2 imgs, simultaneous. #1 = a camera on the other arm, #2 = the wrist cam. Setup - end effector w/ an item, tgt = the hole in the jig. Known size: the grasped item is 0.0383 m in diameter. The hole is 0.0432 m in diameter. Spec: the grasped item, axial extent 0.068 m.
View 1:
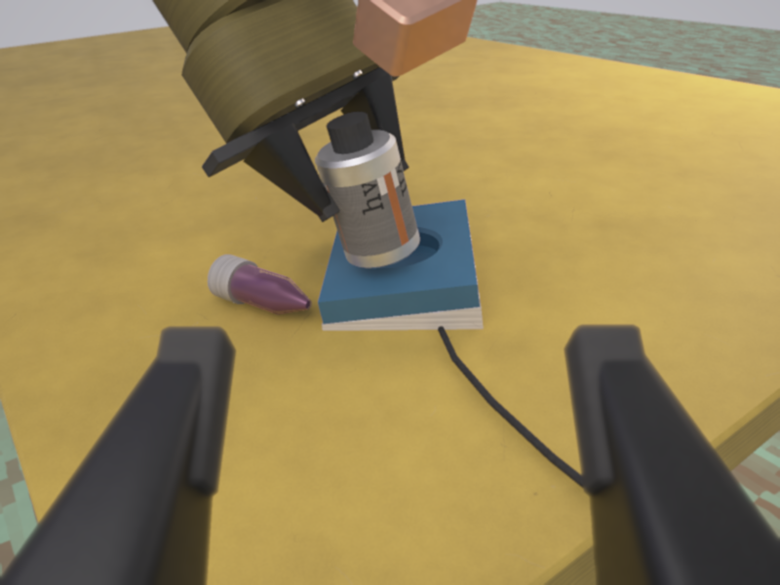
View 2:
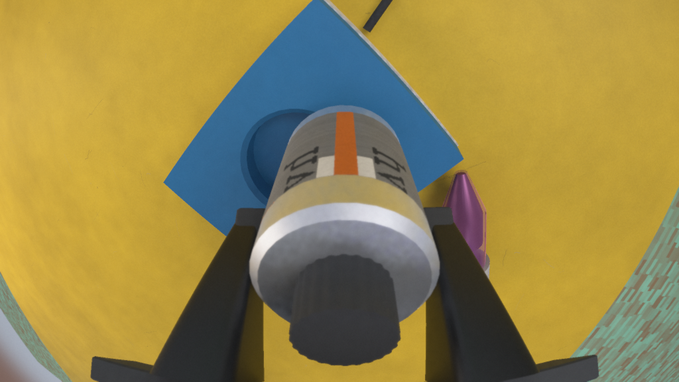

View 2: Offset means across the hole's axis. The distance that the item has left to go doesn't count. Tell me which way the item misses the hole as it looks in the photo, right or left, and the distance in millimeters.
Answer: Right, 14.0 millimeters

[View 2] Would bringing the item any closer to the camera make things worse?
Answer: Yes

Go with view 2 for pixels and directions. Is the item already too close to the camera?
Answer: Yes

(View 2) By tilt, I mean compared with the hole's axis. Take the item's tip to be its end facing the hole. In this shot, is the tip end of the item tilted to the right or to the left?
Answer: It's tilted to the left.

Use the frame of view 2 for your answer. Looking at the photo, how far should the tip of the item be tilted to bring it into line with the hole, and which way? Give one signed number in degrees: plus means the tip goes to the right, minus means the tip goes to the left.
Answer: 5°
